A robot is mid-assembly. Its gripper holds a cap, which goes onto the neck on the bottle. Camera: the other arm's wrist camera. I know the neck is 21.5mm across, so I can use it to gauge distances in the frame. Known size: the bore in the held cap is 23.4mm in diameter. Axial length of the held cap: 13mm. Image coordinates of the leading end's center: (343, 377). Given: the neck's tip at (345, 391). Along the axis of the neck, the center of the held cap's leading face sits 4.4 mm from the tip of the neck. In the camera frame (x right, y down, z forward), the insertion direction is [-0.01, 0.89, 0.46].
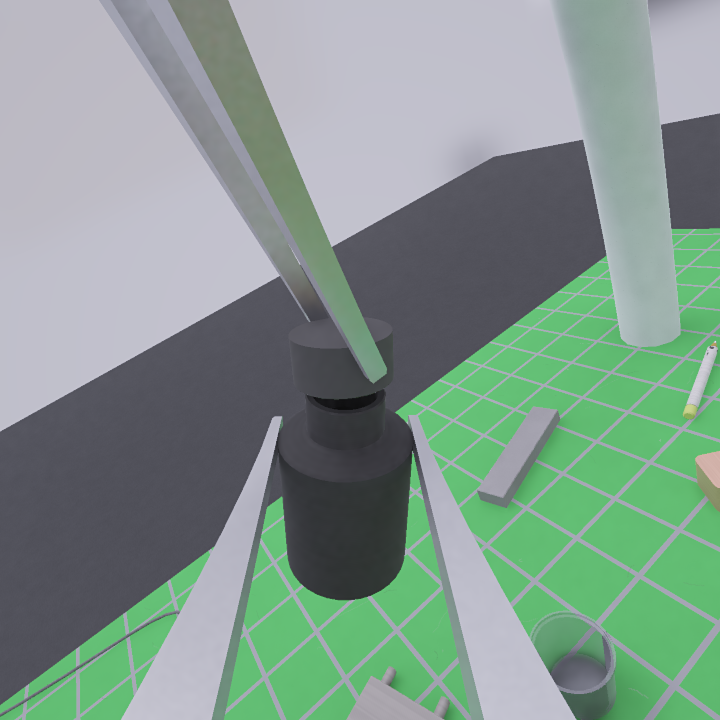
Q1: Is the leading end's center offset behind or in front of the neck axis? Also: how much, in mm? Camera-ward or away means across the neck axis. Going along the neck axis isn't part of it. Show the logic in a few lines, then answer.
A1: Leading end at (343, 377), neck at (345, 391)
Gap along the axis ≈ 4.4 mm
Pushed straight on, it lands at (343, 392)
Its miss has a component of 0.5 px toward the viewer
Scale that way ≈ 1.96 px/mm
Offset = 0.5 / 1.96 = 0.3 mm
Answer: 0.3 mm in front

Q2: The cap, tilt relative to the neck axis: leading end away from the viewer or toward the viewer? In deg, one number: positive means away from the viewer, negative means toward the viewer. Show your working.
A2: If it were straight, the cap would be seen about 60° from end-on
It's seen about 67° from end-on
Its rear end leans 67 - 60 = 7° away from the viewer, so its leading end points toward the viewer
Answer: -7

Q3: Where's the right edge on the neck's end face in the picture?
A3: (384, 391)

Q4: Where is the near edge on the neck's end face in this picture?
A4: (345, 413)

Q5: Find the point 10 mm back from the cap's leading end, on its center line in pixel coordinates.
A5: (341, 341)

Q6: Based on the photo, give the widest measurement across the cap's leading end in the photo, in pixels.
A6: 100

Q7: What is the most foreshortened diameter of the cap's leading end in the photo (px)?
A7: 39

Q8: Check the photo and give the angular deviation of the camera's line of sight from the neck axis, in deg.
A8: 59

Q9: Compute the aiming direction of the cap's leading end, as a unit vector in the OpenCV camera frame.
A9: [0.05, 0.93, 0.36]

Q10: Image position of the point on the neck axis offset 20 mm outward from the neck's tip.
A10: (345, 322)

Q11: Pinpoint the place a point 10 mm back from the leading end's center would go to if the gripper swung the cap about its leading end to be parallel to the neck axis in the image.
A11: (343, 343)

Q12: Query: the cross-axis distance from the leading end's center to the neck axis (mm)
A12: 0.5
